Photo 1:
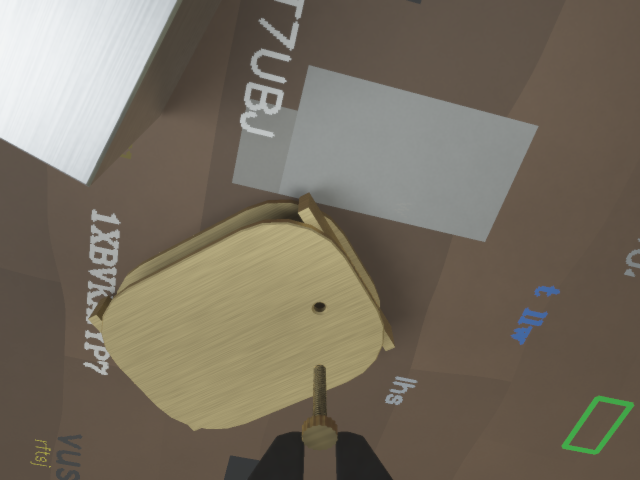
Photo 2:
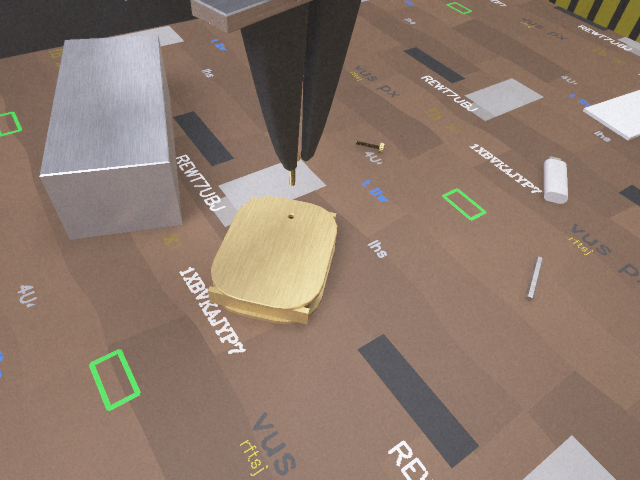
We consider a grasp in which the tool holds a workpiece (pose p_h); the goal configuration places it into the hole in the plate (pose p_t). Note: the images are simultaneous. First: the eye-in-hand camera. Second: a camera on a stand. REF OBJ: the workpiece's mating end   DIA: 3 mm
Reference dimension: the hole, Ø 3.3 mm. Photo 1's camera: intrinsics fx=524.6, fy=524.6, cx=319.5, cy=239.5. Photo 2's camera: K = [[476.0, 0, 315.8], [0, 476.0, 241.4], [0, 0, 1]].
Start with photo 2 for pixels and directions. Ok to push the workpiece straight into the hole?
Yes. It's lined up and straight, so push it straight in.
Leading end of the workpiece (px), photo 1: [319, 369]
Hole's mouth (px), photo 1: [319, 308]
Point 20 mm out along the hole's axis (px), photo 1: [319, 358]
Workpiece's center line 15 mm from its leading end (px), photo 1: [319, 419]
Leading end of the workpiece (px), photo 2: [292, 184]
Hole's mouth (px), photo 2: [291, 216]
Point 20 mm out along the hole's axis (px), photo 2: [292, 189]
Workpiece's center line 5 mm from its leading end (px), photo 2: [292, 176]
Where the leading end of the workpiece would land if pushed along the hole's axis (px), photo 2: [291, 216]
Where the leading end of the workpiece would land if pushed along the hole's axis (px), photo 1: [319, 308]
